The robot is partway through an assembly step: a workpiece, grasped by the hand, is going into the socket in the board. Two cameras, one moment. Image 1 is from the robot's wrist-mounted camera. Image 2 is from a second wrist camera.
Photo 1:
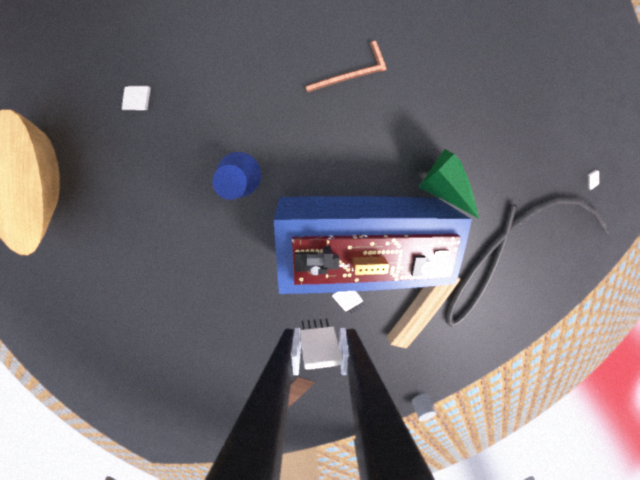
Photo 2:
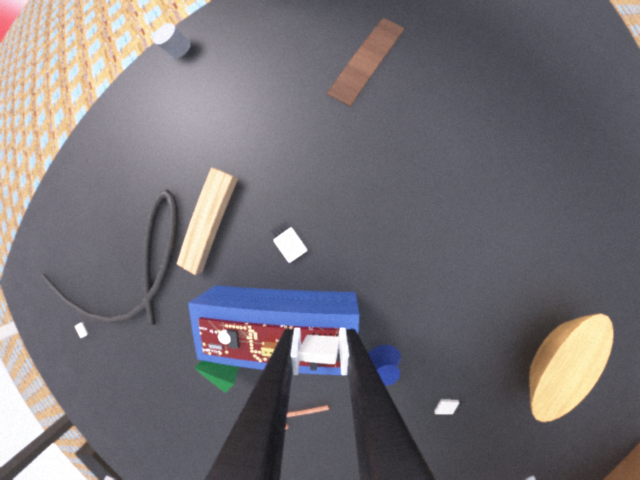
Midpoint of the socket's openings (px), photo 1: [372, 269]
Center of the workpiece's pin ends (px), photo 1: [314, 320]
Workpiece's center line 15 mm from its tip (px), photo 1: [320, 347]
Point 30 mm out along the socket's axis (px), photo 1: [392, 314]
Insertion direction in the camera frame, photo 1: [-0.07, -0.41, 0.91]
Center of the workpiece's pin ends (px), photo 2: [325, 334]
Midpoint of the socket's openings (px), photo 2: [275, 353]
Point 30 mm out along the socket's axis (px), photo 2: [259, 389]
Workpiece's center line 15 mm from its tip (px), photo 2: [319, 348]
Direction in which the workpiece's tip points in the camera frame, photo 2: [0.16, -0.04, 0.99]
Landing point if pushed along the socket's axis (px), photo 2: [326, 324]
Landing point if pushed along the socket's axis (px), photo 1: [313, 305]

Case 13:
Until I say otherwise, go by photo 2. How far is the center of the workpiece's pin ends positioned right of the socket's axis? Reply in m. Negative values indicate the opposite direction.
0.020

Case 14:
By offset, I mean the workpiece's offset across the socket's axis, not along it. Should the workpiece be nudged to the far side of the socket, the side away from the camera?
Yes

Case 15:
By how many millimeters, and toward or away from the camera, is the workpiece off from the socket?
24 mm toward the camera.

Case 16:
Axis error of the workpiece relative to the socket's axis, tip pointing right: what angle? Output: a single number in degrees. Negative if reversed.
6

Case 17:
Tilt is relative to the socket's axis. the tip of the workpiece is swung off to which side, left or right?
right
